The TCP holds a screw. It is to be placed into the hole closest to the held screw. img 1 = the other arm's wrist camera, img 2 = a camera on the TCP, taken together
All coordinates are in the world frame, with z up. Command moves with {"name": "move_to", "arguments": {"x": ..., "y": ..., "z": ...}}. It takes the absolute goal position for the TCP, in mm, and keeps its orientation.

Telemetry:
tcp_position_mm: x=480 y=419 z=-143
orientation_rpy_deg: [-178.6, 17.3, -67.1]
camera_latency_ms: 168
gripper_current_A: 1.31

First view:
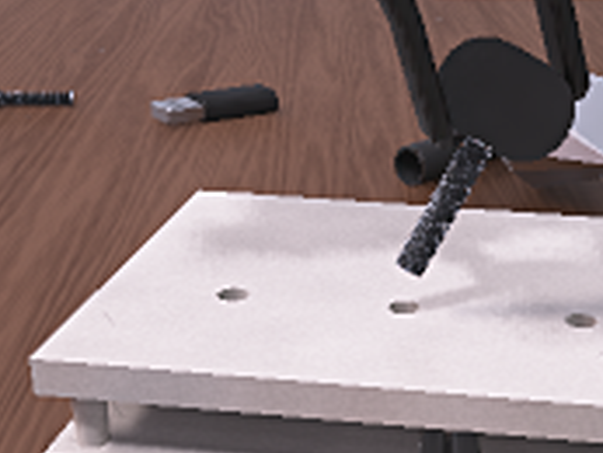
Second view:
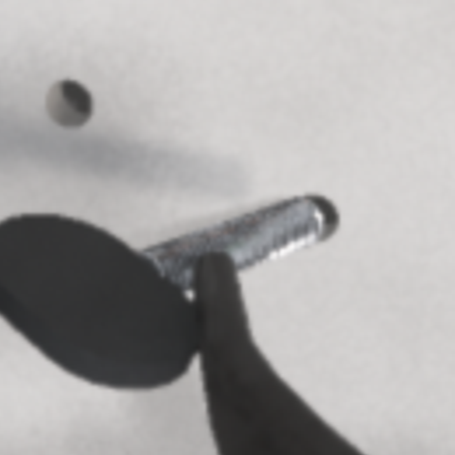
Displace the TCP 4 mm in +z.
{"name": "move_to", "arguments": {"x": 480, "y": 419, "z": -139}}
